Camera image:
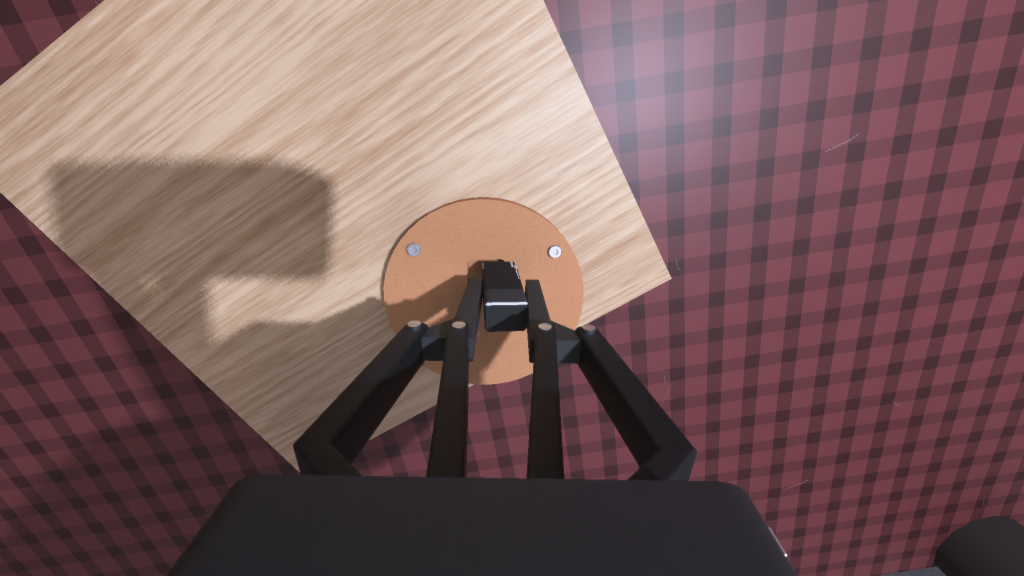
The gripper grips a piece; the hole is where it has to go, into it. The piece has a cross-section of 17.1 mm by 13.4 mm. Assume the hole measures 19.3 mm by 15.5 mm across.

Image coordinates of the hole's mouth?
(486, 273)
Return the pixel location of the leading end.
(498, 273)
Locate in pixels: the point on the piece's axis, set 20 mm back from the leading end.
(501, 290)
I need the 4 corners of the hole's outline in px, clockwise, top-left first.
(467, 258), (506, 259), (505, 288), (467, 288)
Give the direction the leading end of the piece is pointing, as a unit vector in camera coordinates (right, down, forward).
[-0.10, -0.42, 0.90]
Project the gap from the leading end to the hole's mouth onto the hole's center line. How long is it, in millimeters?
0.9 mm
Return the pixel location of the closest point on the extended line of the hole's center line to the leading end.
(486, 274)
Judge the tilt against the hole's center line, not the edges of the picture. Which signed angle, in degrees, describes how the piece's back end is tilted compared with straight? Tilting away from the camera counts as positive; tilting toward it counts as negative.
+4°
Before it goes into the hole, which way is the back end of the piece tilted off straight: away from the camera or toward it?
The back end is tilted 4° away from the camera.
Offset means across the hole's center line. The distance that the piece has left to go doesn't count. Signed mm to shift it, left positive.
6.0 mm
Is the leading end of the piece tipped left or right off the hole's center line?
Left
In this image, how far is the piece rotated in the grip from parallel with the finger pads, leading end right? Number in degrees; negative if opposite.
-6
